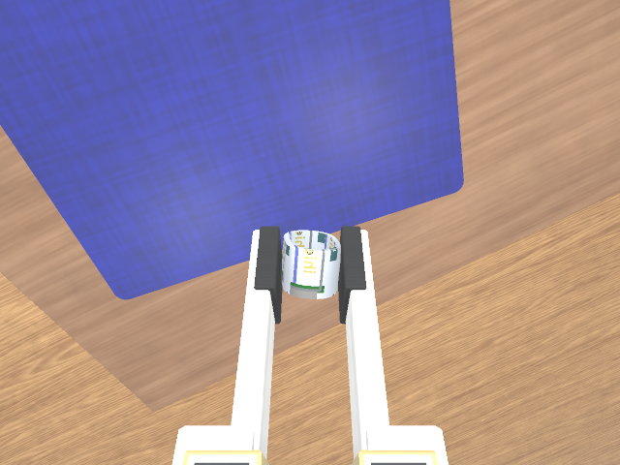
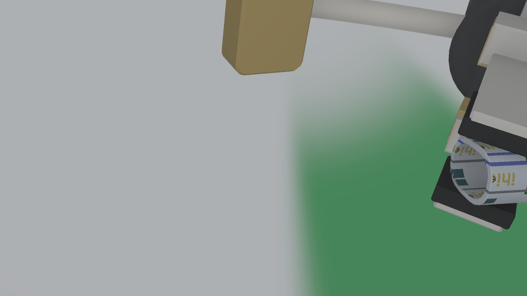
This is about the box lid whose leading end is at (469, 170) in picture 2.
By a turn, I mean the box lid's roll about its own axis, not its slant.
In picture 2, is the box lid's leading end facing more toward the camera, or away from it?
toward
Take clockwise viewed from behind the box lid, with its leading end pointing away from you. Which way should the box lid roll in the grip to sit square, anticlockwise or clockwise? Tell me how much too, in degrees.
anticlockwise, 10.4 degrees
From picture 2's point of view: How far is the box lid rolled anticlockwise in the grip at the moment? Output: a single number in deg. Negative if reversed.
10.4
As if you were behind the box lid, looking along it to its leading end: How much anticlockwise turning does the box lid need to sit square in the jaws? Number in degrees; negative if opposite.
10.4
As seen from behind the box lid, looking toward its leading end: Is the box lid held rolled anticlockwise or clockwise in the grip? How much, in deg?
clockwise, 10.4 degrees
